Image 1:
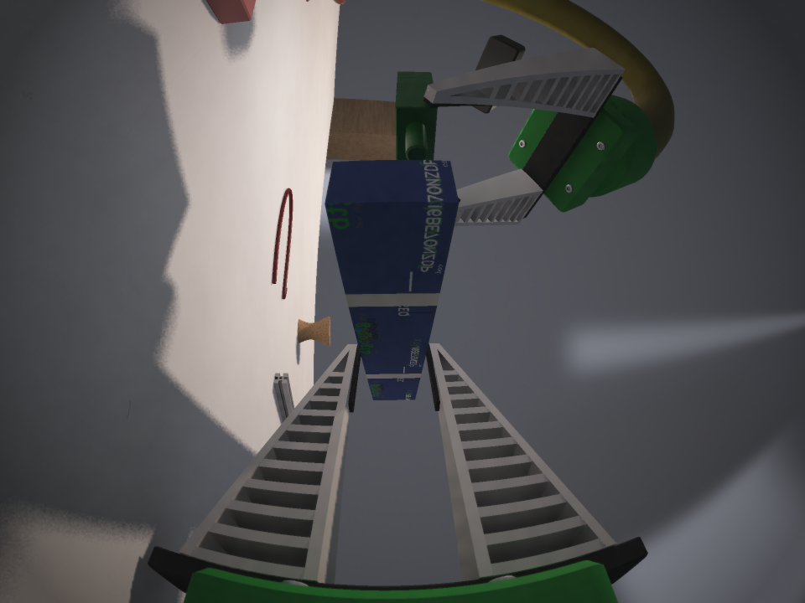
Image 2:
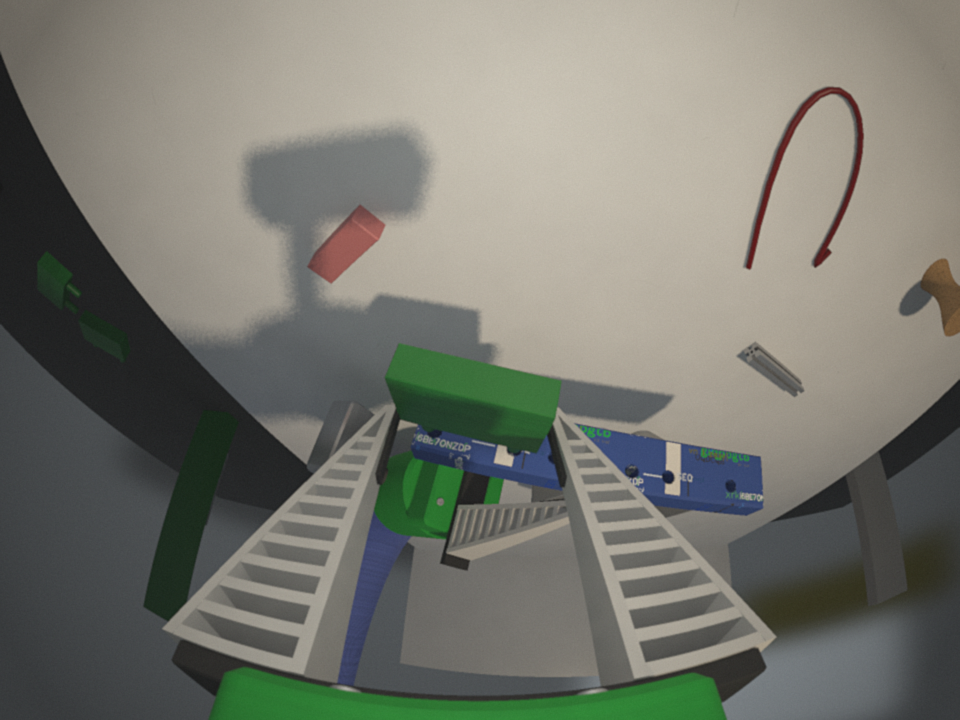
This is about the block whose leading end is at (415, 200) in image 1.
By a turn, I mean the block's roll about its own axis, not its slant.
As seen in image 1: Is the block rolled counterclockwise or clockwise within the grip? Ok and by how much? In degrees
14° counterclockwise

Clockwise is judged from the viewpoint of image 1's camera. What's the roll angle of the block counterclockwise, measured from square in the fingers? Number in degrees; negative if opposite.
14
